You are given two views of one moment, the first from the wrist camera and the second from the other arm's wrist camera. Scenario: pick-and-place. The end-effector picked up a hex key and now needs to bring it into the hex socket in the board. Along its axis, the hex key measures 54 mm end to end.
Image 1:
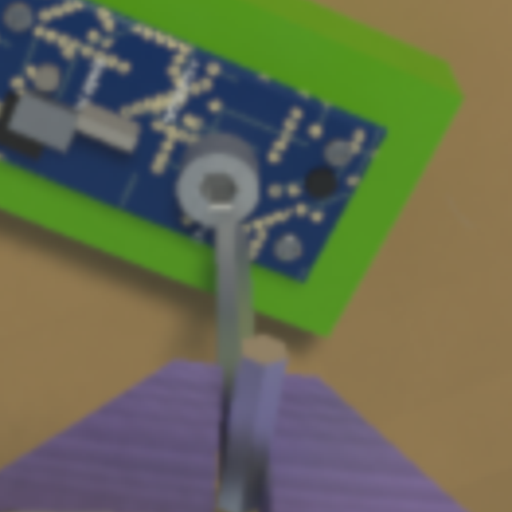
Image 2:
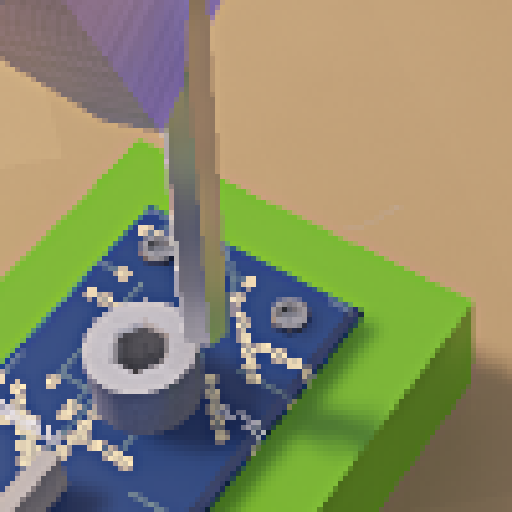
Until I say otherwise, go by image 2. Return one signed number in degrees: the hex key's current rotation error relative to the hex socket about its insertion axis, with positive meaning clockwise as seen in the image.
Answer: -18
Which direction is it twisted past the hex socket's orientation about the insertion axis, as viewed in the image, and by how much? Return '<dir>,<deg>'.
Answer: counterclockwise,18
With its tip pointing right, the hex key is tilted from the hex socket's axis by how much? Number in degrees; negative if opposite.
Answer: -3
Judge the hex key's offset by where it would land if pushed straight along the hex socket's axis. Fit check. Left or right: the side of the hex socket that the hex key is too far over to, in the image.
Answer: Right
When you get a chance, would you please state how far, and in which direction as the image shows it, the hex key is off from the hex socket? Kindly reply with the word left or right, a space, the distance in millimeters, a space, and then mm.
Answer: right 6.5 mm
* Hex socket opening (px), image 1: (218, 190)
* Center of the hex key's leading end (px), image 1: (231, 234)
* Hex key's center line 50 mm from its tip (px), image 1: (240, 475)
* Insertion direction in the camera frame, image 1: [0.01, -0.36, 0.93]
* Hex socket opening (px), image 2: (140, 346)
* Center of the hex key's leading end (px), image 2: (204, 329)
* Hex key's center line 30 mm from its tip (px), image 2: (187, 116)
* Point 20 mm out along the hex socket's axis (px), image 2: (113, 216)
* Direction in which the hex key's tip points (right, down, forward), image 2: [-0.03, 0.68, 0.73]
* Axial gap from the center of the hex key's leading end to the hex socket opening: 1.4 mm
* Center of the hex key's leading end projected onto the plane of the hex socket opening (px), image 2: (206, 337)
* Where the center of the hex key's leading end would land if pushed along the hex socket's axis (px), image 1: (231, 229)
